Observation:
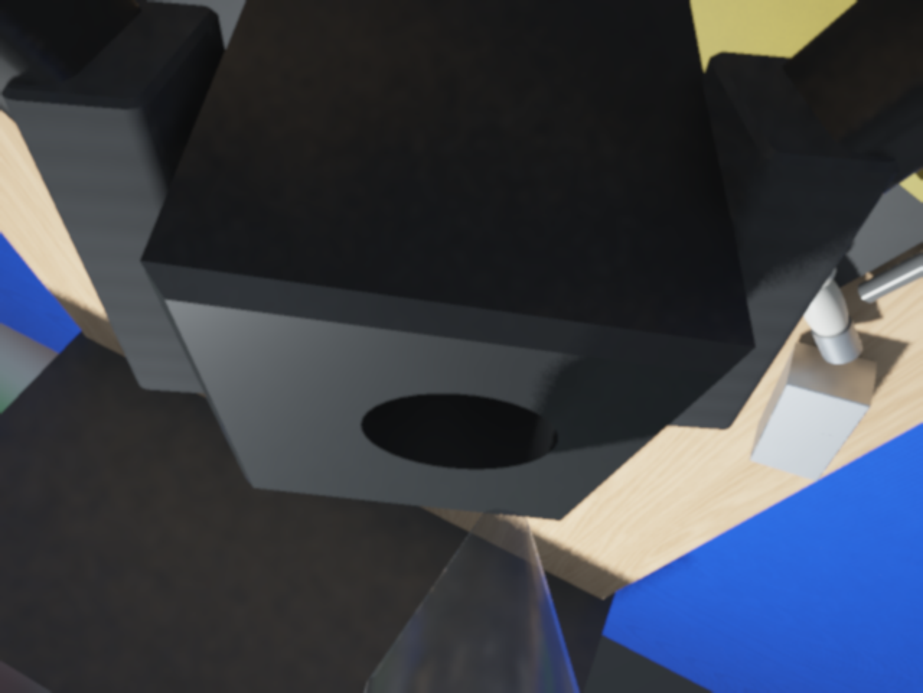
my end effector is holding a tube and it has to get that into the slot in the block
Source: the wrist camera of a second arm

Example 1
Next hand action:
Swing the tube's tail end 7° right and 9° away from the camera, pivoting on its leading end. Move the tube 4 mm left and 4 mm toward the camera. Then slide it straight in.

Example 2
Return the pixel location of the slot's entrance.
x=458, y=436

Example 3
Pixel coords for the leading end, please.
x=505, y=519

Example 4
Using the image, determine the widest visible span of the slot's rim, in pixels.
197 px

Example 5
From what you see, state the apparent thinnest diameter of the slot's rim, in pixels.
75 px

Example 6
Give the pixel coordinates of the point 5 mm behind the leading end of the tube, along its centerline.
x=496, y=578

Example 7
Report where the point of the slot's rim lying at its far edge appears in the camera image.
x=460, y=469

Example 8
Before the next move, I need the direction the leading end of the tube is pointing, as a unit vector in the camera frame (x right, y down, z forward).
[0.19, -0.76, 0.62]

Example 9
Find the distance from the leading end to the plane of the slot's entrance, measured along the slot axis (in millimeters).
6 mm

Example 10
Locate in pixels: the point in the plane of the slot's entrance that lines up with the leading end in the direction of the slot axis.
x=507, y=457

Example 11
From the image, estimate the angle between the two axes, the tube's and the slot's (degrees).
11°
